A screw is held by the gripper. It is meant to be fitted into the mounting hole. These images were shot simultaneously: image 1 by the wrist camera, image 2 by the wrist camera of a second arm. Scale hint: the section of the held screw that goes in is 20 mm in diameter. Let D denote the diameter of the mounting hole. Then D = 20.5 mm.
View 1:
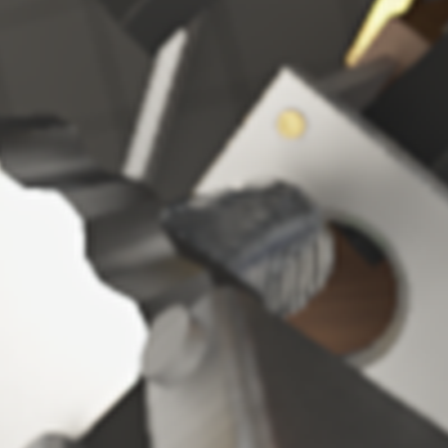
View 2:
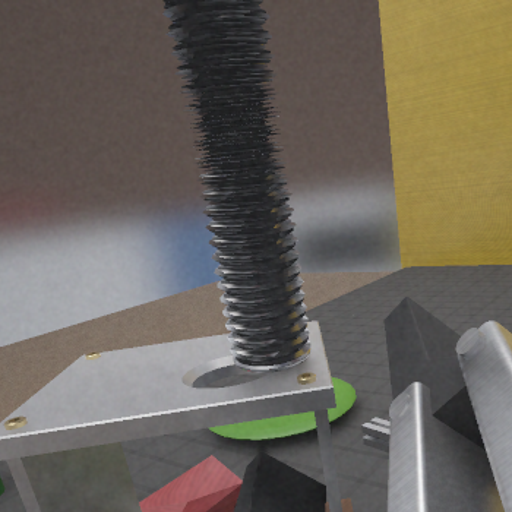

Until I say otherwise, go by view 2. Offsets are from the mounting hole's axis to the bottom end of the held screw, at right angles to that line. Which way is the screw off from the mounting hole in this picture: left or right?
right

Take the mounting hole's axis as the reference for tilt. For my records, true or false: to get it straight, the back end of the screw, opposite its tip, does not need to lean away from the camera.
False

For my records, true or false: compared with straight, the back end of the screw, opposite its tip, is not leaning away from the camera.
True

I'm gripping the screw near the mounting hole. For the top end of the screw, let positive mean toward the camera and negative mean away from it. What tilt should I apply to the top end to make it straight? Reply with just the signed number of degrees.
-6
